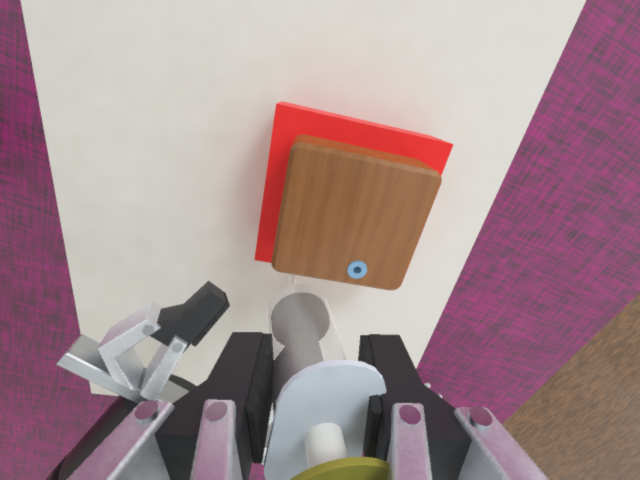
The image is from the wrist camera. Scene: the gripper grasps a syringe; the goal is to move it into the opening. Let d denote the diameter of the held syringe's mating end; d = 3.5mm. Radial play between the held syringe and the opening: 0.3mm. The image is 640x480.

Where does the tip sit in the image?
[291, 276]
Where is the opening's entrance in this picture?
[357, 270]
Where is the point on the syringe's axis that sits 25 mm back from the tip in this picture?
[298, 311]
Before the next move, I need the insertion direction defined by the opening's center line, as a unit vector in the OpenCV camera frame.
[-0.03, -0.44, 0.90]
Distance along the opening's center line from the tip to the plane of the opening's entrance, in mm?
10.5 mm
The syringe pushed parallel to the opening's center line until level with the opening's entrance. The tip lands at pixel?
[292, 265]
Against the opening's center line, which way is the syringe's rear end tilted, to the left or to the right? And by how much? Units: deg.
9.3° right
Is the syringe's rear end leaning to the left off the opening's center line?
No
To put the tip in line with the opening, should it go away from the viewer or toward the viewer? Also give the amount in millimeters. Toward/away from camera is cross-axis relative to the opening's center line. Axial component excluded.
5.8 mm away
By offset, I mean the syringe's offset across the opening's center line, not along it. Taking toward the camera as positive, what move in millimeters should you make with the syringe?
-5.8 mm
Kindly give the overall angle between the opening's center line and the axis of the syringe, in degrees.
9.3
